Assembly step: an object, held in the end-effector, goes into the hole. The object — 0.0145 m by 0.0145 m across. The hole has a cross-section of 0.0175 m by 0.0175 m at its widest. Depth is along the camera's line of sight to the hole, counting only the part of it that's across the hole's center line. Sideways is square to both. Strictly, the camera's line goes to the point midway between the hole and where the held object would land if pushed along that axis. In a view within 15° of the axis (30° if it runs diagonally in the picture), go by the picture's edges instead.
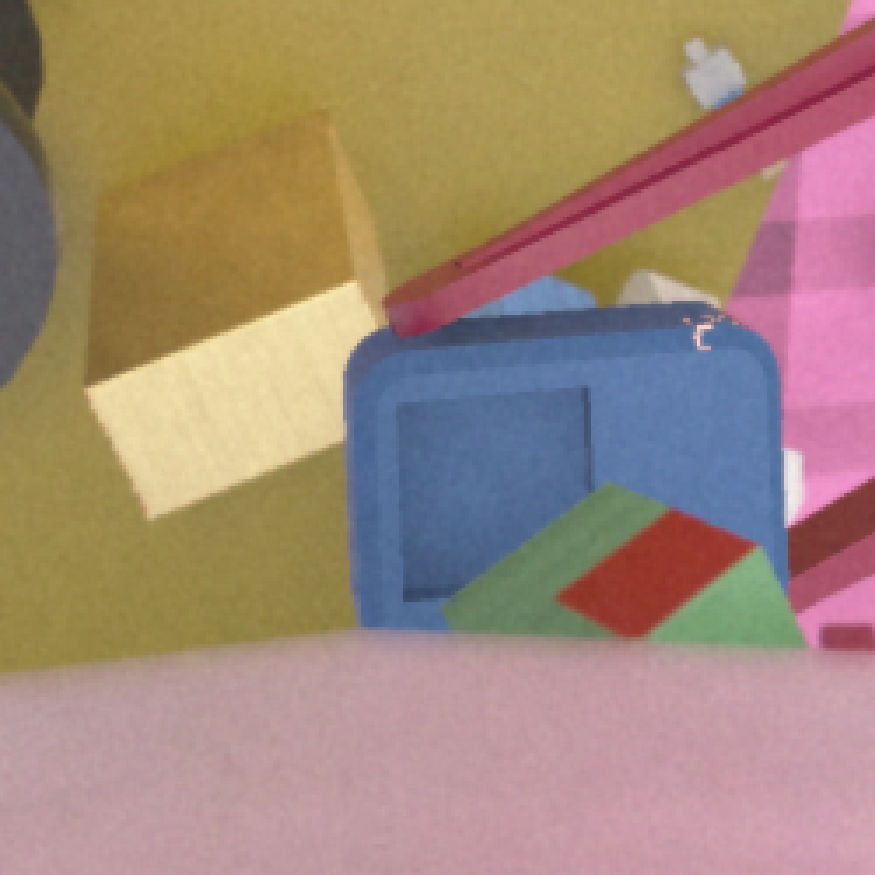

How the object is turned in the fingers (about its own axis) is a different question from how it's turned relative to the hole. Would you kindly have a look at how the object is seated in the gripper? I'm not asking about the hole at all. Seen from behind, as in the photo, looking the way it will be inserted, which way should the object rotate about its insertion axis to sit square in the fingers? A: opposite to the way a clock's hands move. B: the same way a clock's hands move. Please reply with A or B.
B
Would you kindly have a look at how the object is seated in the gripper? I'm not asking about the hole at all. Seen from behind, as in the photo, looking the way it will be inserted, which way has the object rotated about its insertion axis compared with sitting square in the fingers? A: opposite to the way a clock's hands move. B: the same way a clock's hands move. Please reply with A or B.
A
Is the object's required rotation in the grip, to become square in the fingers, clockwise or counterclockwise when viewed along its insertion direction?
Clockwise
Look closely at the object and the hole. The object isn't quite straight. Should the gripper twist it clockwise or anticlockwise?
clockwise
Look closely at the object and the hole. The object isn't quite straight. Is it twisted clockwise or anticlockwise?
anticlockwise
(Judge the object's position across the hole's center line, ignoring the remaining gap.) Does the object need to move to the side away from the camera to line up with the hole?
Yes
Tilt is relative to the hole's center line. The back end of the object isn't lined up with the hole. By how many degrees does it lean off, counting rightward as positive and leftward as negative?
+15.0°
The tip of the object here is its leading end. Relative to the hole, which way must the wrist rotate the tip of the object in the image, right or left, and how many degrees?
Right, 15.0 degrees
